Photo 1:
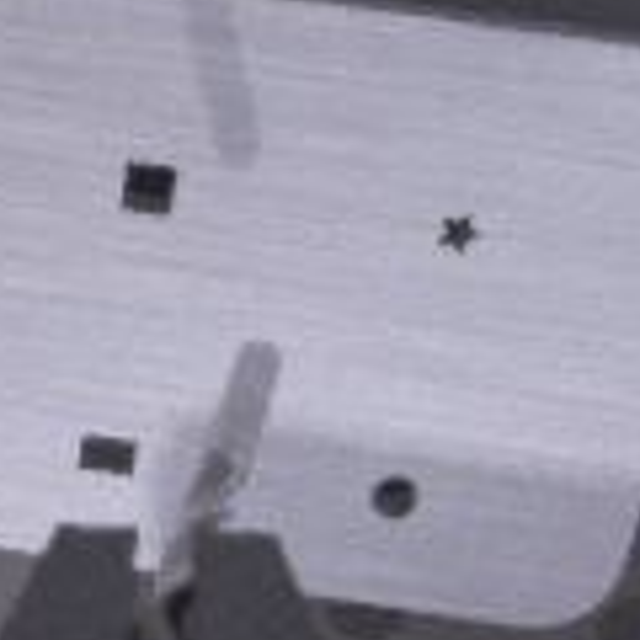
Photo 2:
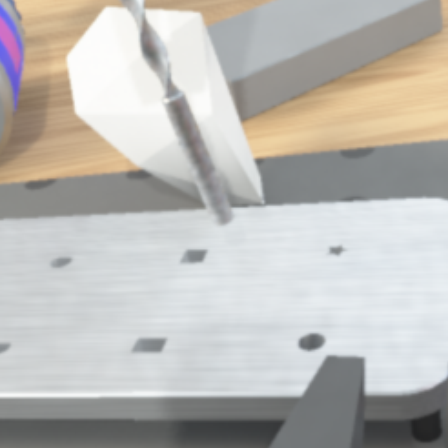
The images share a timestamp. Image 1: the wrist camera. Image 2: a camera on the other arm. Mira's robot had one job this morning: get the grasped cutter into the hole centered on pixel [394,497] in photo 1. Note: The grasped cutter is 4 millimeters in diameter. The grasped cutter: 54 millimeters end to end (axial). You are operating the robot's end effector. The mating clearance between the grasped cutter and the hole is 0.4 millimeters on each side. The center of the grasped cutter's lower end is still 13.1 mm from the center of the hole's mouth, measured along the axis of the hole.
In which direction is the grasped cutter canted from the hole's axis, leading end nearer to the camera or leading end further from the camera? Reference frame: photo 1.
further
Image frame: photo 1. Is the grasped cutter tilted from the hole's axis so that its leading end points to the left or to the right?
right
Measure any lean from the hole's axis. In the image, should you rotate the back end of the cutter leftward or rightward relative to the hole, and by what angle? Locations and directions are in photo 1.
Rightward, 8°
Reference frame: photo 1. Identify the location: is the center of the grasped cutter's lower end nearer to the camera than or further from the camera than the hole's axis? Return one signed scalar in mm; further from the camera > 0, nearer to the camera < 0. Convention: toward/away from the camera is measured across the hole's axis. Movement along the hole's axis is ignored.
-22.4
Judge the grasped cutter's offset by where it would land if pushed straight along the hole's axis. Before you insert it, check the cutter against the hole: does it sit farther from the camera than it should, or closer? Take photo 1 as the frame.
Closer
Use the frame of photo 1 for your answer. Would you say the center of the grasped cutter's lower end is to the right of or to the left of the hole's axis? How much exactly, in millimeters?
left, 10.9 mm
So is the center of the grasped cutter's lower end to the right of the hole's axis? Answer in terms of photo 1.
no
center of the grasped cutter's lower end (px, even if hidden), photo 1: (259, 358)
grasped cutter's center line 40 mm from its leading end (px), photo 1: (186, 572)
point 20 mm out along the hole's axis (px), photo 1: (413, 601)
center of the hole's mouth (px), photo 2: (311, 342)
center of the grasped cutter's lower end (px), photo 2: (224, 221)
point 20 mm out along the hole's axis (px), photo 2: (291, 239)
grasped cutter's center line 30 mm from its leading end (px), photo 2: (157, 60)
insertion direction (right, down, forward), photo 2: [0.14, 0.79, 0.60]
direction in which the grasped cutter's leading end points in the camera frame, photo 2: [0.28, 0.77, 0.57]
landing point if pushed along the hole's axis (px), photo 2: (239, 282)
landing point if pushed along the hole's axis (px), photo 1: (257, 304)
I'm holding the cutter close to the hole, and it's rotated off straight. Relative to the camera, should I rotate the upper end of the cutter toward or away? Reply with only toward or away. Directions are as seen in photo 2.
toward
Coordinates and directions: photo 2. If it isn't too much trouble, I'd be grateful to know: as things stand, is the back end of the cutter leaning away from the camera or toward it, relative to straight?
Away
